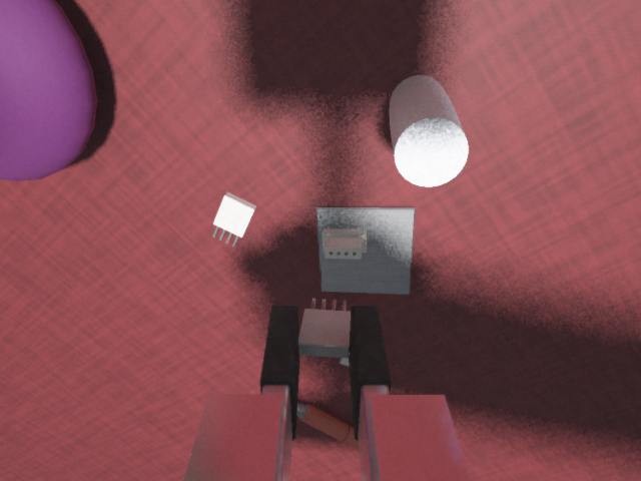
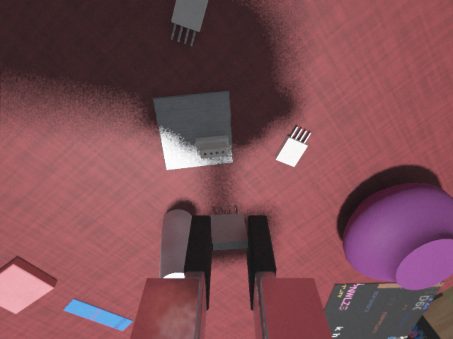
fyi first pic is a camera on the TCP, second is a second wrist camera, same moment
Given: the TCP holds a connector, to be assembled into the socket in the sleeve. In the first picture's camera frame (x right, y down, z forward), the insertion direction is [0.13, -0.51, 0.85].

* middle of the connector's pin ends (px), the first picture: (329, 300)
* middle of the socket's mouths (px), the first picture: (342, 253)
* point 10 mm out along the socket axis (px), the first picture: (340, 266)
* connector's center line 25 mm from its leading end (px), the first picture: (323, 350)
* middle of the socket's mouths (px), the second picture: (214, 153)
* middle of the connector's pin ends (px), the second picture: (225, 206)
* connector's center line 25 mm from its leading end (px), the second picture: (230, 245)
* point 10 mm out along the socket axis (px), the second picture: (215, 161)
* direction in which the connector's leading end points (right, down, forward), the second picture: [-0.09, -0.54, 0.84]
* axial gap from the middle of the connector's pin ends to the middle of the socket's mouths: 42.7 mm
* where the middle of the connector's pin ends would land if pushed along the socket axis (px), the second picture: (216, 165)
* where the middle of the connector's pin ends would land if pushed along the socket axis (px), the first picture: (340, 238)
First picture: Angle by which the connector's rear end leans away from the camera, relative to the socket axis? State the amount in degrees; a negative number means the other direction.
-4
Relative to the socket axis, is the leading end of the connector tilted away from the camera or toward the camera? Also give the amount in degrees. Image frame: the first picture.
away, 4 deg
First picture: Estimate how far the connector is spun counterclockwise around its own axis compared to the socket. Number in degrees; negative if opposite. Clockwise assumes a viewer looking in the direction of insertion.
-3
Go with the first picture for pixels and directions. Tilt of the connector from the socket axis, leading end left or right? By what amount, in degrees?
left, 2 deg
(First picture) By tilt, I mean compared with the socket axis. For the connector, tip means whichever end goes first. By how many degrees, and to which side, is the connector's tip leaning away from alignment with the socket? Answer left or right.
2 degrees, left
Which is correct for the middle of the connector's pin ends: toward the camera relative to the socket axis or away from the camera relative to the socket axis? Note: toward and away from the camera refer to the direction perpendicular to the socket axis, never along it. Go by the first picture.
toward
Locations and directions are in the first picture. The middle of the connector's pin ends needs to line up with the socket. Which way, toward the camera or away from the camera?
away
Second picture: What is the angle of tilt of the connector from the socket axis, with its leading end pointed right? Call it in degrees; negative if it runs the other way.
+3
